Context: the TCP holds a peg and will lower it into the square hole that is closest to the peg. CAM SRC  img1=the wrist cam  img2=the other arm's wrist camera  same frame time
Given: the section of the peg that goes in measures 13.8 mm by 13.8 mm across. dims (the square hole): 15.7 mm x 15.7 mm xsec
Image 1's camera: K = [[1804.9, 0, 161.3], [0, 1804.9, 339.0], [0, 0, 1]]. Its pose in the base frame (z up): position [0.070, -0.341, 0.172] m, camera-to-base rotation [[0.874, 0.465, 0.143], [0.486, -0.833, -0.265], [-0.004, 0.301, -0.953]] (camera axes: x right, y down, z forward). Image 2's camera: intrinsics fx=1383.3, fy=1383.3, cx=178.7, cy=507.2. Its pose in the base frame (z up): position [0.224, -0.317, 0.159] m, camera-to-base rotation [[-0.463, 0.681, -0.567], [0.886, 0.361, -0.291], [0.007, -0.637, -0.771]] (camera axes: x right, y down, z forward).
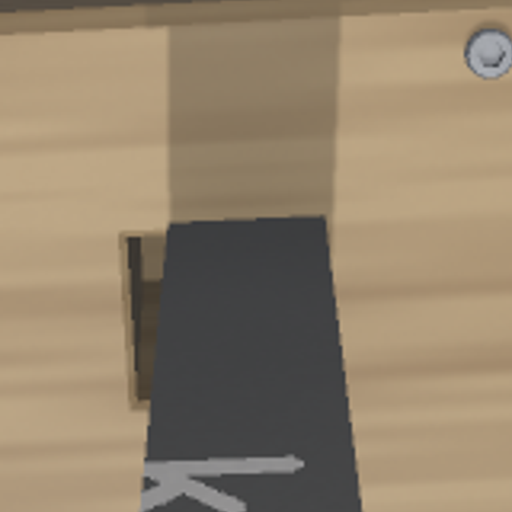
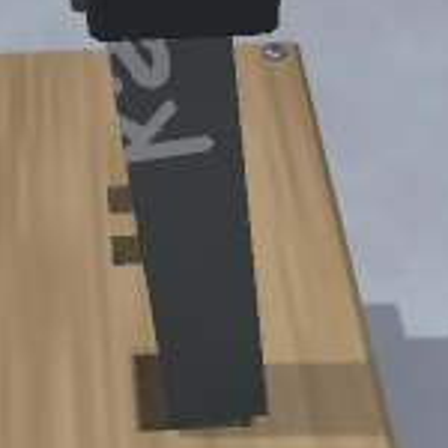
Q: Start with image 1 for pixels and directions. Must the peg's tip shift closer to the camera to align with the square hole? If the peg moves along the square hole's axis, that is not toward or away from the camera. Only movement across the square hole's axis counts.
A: No

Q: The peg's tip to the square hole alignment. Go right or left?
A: Left

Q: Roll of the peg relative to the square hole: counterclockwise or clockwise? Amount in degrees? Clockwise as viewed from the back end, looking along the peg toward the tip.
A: 1 degree counterclockwise

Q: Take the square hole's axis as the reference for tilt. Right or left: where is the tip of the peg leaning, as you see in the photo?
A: right

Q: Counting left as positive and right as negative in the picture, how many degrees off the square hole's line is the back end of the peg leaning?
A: 3°

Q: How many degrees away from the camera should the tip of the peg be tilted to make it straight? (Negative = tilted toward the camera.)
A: 7°
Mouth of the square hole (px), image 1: (218, 318)
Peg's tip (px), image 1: (249, 291)
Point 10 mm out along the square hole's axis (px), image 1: (221, 351)
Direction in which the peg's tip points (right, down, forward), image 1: [0.04, -0.41, 0.91]
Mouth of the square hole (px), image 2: (191, 386)
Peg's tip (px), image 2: (214, 388)
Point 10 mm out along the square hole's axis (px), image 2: (192, 336)
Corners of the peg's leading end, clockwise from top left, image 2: (163, 362), (256, 349), (268, 414), (170, 428)
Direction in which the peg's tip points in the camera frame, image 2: [0.11, 0.66, 0.75]
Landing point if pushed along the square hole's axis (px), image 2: (214, 399)
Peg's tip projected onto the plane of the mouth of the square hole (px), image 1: (248, 284)
